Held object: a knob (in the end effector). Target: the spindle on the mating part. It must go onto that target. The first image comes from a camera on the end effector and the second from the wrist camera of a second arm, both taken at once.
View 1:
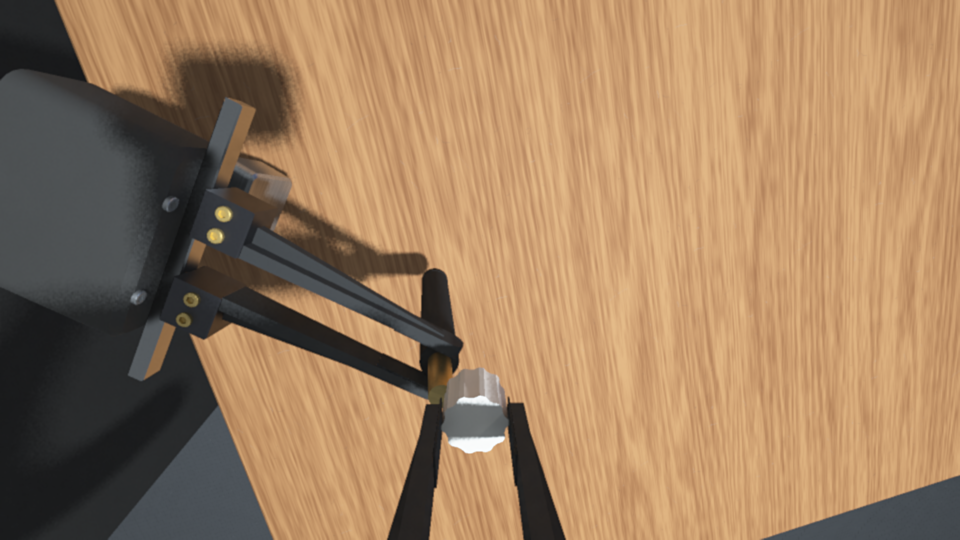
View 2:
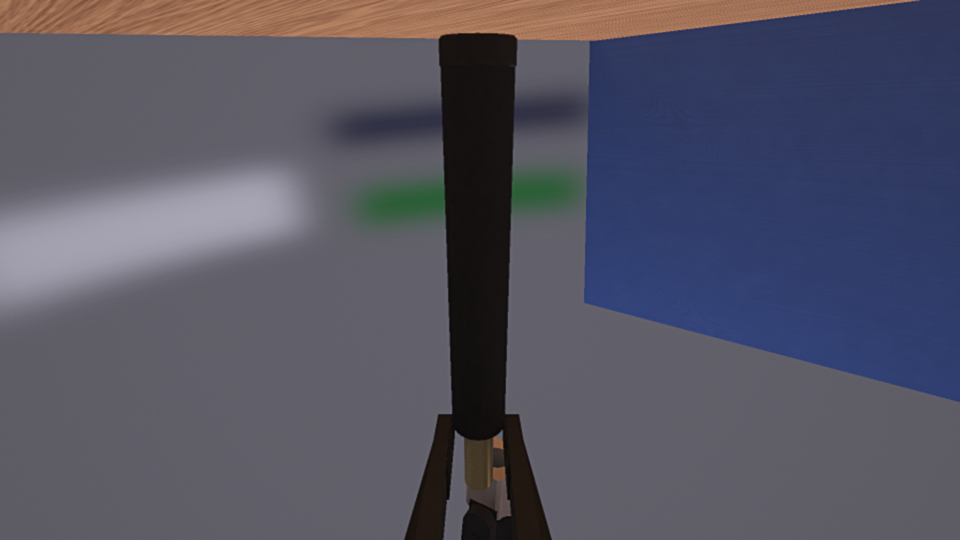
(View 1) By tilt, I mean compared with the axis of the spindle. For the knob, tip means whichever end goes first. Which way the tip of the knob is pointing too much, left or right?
It points too much to the right.

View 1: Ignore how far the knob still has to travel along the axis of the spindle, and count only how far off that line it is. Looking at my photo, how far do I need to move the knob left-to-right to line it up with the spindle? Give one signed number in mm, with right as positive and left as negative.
-11 mm

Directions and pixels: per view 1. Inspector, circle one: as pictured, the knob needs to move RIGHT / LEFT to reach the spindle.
Left

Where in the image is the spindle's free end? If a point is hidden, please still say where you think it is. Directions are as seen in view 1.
(441, 396)

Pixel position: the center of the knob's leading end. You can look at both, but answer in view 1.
(474, 393)

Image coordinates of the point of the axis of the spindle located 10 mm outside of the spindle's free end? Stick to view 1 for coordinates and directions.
(442, 415)

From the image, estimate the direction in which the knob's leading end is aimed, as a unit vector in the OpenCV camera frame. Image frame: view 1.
[-0.02, -0.29, 0.96]

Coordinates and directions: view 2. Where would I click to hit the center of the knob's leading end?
(496, 457)

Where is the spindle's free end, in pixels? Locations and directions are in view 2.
(478, 478)

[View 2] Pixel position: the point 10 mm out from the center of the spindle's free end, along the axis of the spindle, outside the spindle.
(478, 500)

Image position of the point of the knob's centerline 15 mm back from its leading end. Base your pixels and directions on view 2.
(493, 492)

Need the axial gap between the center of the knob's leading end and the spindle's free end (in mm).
1 mm

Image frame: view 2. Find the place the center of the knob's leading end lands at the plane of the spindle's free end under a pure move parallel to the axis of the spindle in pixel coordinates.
(496, 454)

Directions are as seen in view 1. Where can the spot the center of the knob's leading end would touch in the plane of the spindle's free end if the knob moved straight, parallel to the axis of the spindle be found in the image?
(474, 391)

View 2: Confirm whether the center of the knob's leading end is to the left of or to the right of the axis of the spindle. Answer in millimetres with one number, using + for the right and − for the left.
6

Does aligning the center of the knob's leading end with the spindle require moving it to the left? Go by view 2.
Yes

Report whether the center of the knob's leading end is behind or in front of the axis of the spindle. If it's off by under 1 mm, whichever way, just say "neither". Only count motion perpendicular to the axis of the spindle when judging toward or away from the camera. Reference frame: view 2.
Behind
